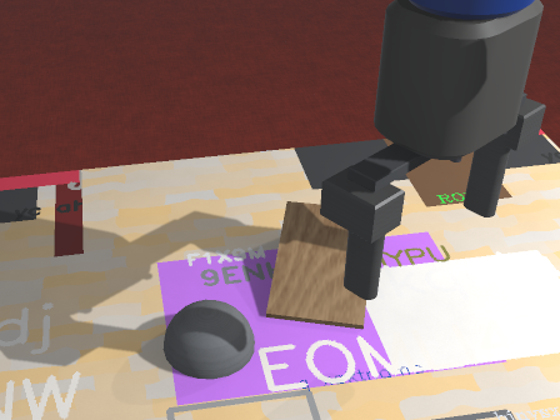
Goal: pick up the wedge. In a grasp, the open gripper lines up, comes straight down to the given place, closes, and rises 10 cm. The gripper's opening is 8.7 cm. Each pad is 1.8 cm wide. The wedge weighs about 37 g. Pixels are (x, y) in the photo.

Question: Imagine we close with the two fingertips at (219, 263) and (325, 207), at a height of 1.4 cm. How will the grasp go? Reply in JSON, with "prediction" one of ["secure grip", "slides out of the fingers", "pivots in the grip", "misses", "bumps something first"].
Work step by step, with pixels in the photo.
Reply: Way in: clear.
The fingers overlap it by 1.2 cm from their tips.
They meet a corner or a slope.
That's too steep for friction to hold.
Answer: {"prediction": "slides out of the fingers"}
